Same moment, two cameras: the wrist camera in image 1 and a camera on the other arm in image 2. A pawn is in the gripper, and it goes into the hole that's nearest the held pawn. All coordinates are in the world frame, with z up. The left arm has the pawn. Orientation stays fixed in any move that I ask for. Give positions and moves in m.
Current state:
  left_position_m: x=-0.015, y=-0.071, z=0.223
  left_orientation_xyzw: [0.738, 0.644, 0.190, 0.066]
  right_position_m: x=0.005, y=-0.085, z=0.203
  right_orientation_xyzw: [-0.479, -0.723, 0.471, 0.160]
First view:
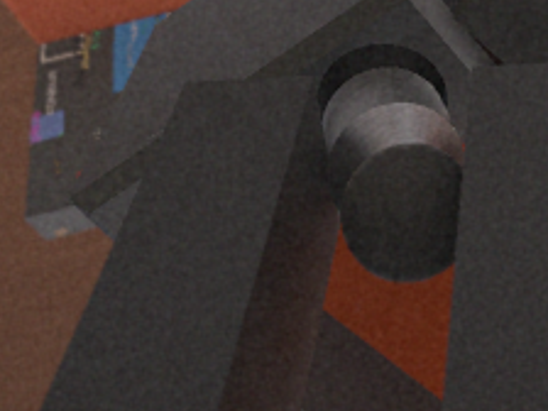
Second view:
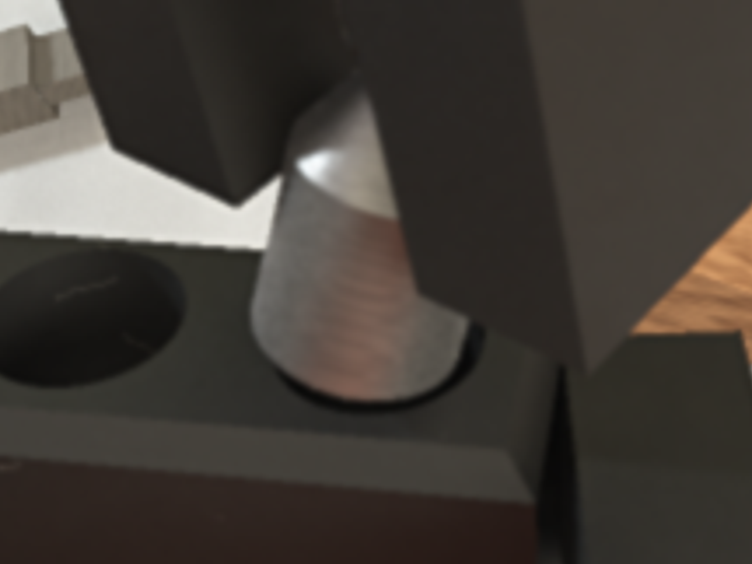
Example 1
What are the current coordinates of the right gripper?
x=0.005, y=-0.085, z=0.203
